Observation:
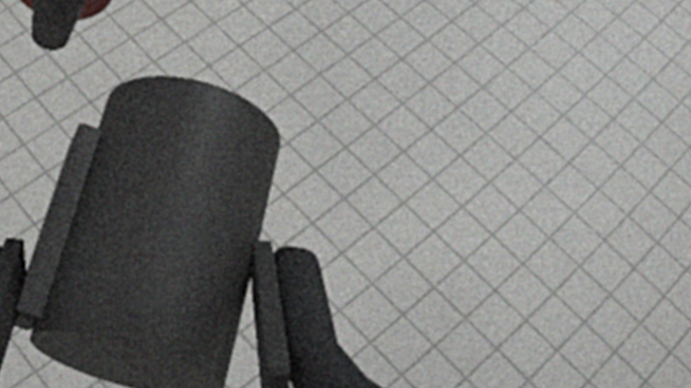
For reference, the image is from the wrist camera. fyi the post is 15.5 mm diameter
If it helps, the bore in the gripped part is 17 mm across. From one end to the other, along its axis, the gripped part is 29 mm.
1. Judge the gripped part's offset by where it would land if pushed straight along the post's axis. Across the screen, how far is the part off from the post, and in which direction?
18.5 mm to the right
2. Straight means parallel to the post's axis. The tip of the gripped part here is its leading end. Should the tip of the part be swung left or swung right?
It should be swung left.
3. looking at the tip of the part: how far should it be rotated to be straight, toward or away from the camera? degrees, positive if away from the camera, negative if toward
+10.8°
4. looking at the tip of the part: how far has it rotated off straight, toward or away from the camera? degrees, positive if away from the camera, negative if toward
-10.8°
